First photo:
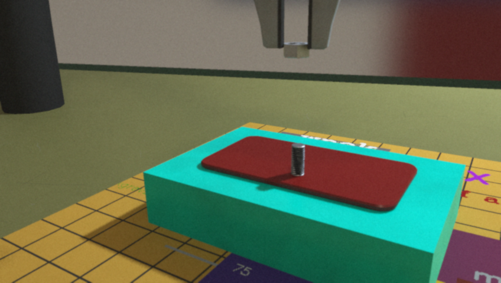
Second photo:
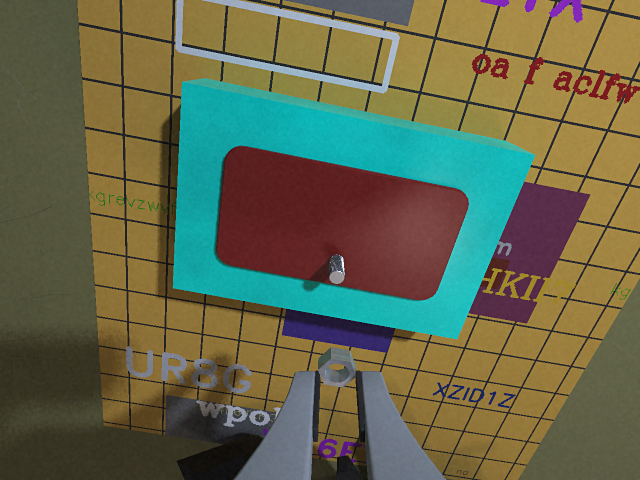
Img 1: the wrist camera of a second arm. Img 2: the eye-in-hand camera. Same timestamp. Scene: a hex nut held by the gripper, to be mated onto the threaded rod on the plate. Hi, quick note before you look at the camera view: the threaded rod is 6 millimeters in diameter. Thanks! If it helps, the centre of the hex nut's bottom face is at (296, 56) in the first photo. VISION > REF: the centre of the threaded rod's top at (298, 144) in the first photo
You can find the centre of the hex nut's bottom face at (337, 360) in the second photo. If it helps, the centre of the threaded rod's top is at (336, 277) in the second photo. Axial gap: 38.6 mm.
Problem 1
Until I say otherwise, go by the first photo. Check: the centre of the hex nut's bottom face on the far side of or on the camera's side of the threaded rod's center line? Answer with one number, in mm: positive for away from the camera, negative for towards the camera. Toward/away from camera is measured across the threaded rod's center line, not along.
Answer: -5.5

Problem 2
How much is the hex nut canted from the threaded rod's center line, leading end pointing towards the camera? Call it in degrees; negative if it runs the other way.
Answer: 0

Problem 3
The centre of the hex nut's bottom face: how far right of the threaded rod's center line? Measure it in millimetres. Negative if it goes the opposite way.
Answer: -1.6

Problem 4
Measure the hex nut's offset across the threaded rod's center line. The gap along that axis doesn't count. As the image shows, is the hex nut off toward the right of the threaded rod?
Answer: No
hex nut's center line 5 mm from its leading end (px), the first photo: (296, 43)
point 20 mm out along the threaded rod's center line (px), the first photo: (299, 99)
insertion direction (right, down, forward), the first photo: [0.02, 0.95, 0.33]
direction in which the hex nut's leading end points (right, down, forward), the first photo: [0.02, 0.95, 0.33]
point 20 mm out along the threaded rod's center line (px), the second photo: (337, 308)
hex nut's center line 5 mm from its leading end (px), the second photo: (337, 373)
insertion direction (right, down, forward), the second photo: [0.03, -0.42, 0.91]
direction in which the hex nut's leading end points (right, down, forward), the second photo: [0.03, -0.42, 0.91]
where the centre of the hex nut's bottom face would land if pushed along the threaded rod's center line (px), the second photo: (336, 290)
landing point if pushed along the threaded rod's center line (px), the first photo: (294, 149)
